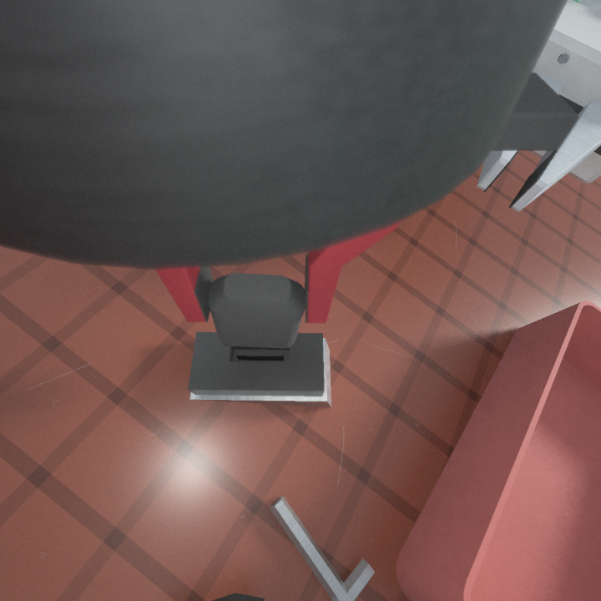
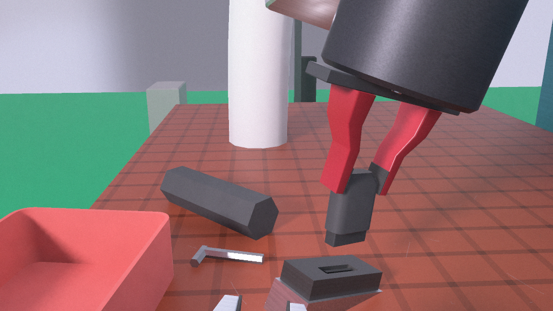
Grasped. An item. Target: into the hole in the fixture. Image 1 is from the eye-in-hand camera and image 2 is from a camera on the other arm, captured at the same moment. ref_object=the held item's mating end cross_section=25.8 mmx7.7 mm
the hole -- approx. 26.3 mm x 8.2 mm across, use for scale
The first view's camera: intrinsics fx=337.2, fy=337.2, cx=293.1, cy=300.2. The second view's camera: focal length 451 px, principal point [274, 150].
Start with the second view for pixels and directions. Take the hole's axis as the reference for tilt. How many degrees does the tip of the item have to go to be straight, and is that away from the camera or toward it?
5°, toward the camera

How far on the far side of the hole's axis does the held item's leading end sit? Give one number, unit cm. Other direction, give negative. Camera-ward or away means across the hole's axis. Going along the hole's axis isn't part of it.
-0.10

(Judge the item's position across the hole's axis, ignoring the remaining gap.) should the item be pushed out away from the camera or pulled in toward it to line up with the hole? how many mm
pushed out away from the camera, 1.0 mm

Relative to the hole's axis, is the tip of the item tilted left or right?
right

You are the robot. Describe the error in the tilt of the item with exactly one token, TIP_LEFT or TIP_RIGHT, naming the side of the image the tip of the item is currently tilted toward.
TIP_RIGHT
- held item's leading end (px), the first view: [257, 338]
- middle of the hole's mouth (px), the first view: [259, 352]
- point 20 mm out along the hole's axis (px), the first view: [254, 336]
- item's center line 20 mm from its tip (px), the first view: [257, 317]
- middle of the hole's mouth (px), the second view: [338, 268]
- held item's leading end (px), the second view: [344, 241]
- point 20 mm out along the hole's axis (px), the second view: [346, 236]
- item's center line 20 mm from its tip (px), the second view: [350, 208]
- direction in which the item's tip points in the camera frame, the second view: [-0.13, 0.97, 0.20]
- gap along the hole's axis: 1.70 cm
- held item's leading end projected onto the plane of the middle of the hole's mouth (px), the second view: [338, 269]
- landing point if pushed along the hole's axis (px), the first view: [261, 351]
